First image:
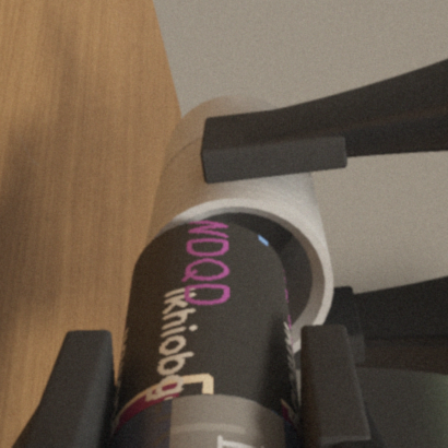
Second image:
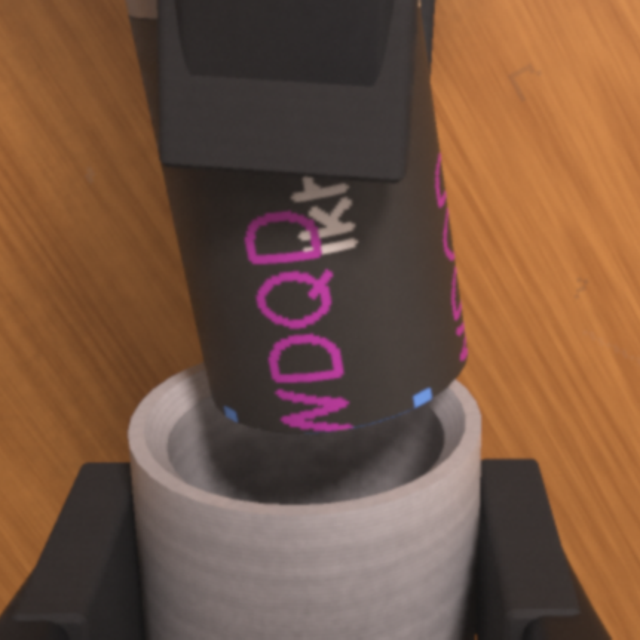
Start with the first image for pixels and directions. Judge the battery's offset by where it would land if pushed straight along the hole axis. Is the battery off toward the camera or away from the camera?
toward the camera
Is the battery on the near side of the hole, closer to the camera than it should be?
Yes
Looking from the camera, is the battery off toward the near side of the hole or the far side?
Near side
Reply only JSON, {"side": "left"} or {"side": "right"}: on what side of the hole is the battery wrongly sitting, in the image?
{"side": "left"}
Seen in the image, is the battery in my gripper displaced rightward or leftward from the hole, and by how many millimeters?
Leftward, 5 mm
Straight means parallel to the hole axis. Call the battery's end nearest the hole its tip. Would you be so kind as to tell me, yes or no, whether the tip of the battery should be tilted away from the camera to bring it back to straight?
Yes
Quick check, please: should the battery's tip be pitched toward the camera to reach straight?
No
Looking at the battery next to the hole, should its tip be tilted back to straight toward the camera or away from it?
Its tip should be tilted back away from the camera.
